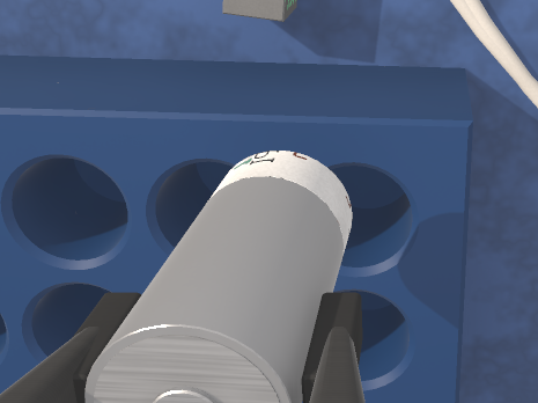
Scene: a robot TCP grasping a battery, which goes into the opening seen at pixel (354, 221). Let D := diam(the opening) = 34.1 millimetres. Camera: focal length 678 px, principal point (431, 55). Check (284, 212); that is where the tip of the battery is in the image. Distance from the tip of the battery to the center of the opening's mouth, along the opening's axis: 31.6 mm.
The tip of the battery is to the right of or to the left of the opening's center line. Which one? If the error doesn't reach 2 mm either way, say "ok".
left
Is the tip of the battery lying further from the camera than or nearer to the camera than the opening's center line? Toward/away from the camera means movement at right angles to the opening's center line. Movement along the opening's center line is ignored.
nearer
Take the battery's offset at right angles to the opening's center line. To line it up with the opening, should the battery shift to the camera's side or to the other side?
the other side
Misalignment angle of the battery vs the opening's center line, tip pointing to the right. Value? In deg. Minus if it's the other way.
2
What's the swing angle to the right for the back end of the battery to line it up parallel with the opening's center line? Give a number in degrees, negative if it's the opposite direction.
2
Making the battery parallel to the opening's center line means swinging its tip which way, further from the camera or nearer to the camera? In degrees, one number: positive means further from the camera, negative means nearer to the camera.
1
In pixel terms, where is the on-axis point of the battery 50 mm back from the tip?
(212, 363)
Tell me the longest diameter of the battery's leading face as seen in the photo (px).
137 px
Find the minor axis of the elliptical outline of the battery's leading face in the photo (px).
118 px
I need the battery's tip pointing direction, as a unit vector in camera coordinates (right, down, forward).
[0.04, -0.30, 0.95]
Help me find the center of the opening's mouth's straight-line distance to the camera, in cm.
20.7 cm
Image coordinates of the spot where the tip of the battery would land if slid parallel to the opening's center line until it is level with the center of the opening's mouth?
(307, 155)
